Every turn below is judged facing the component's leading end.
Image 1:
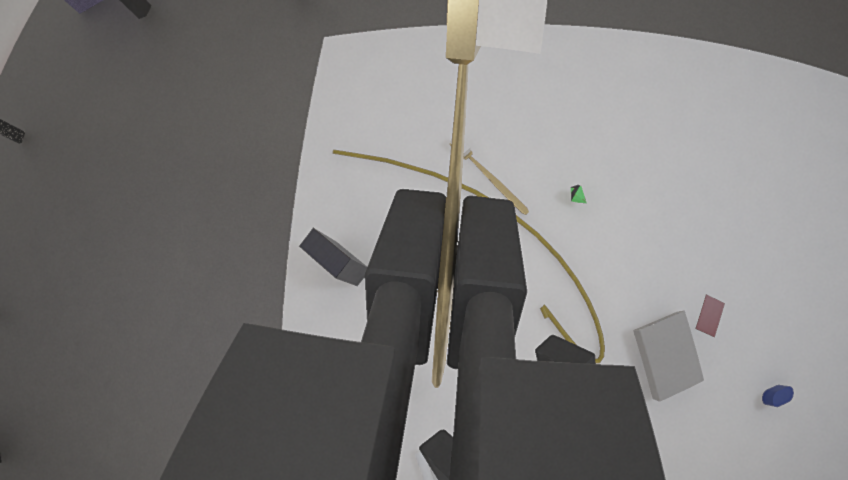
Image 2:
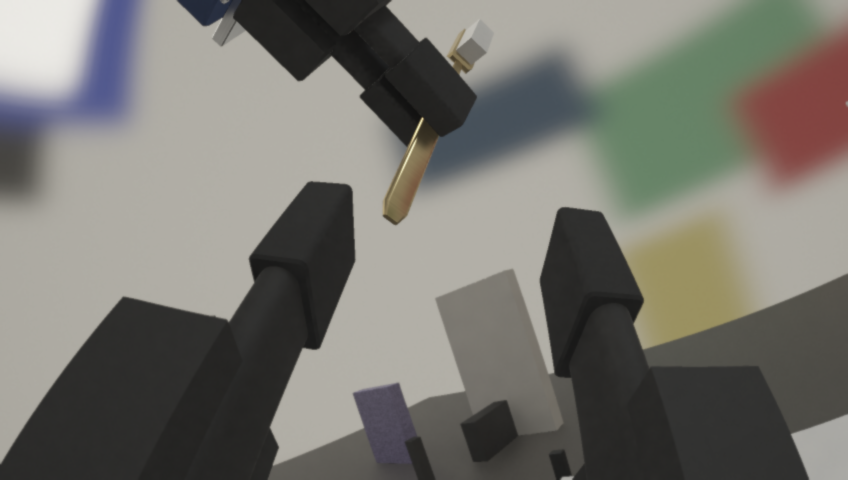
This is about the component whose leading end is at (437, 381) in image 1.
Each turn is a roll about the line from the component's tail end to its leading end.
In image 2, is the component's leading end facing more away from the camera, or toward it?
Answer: Toward

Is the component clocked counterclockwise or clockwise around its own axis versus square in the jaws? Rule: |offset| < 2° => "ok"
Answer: Counterclockwise
